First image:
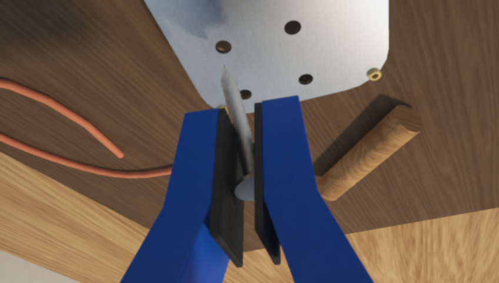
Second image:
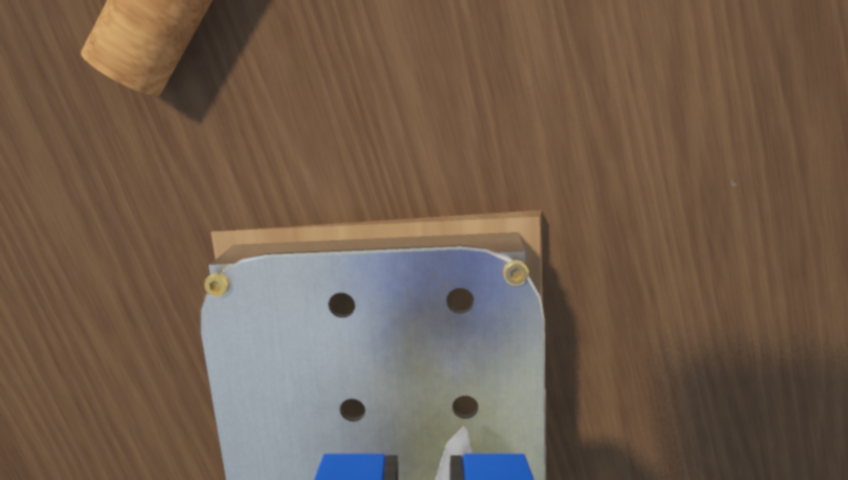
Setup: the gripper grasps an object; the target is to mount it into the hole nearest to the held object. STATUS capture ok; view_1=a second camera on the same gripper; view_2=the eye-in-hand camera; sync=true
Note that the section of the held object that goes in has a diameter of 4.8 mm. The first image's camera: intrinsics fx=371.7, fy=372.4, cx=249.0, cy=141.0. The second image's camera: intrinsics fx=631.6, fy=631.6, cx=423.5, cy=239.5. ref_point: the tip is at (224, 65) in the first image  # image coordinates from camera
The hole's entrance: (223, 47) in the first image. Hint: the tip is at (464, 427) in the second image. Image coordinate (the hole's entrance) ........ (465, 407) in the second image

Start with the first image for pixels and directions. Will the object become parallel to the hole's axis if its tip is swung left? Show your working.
Tip at (224, 65)
30 mm back along its center line: (242, 134)
If it were straight, that would be at (224, 139)
The difference has a component of 17.7 px right
At about 3.69 px/mm, that's 17.7 / 3.69 = 4.8 mm
Its rear end leans asin(4.8 / 30) = 9° that way, so its tip points left
So: no
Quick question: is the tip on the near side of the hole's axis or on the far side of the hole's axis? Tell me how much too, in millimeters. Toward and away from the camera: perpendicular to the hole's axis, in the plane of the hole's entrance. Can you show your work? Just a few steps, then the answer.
The first image: tip at (224, 65), hole at (223, 47)
The second image: tip at (464, 427), hole at (465, 407)
Let g be the gap along the axis, d the offset away from the first image's camera, and s the offset to the right in the first image
s ≈ 0.4 mm
In the first image it looks 5.7 mm out along the axis: 0.62 g + 0.79 d = 5.7
In the second image it looks 3.9 mm out along the axis: 0.51 g - 0.81 d - 0.27 s = 3.9
Solving: g = 8.6 mm, d = 0.5 mm
So: far side, 0.5 mm
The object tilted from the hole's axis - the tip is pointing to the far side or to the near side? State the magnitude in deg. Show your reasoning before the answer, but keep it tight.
If it were straight, the object would be seen about 41° from end-on
It's seen about 39° from end-on
Its rear end leans 41 - 39 = 2° to the near side, so its tip points to the far side
So: far side, 2°
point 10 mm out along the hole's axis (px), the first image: (223, 67)
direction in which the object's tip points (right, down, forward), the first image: [-0.20, -0.75, 0.63]
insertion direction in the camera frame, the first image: [-0.04, -0.79, 0.61]
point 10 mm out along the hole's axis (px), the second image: (465, 434)
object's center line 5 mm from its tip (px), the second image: (460, 442)
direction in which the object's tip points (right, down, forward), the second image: [0.22, -0.27, 0.94]
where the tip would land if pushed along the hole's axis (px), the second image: (464, 404)
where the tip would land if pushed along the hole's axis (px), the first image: (224, 48)
